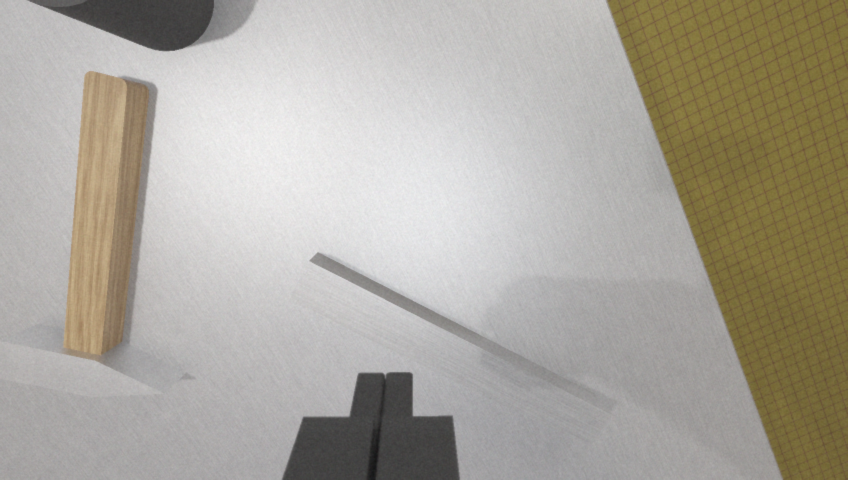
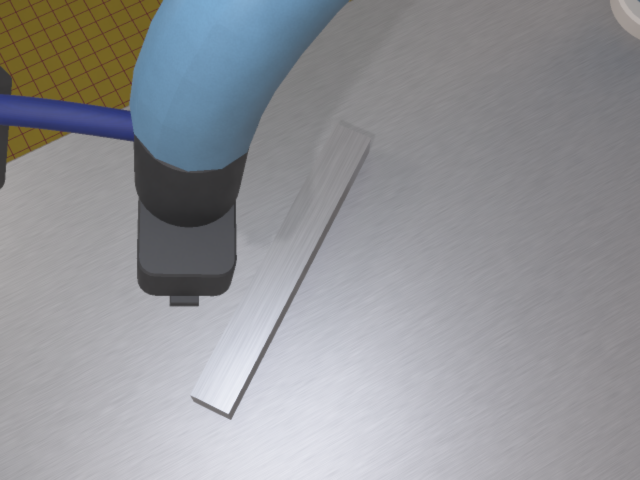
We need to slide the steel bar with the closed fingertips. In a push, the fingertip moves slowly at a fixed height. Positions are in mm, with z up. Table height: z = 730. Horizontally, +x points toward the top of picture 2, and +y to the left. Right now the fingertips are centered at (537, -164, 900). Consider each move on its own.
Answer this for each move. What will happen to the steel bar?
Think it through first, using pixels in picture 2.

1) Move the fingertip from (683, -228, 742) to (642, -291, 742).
Center of mass: (285, 265)
Path: (291, 149) to (367, 195)
Looking along the push, its line passes 87 mm left of the center of mass.
Pushing on the left turns it clockwise.
Answer: It slides, and turns clockwise by about 25° (seen from above).

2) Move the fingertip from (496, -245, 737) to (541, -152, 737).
Center of mass: (285, 265)
Path: (310, 371) to (191, 314)
Looking along the push, its line passes 67 mm left of the center of mass.
Pushing on the left turns it clockwise.
Answer: It slides, and turns clockwise by about 30° (seen from above).
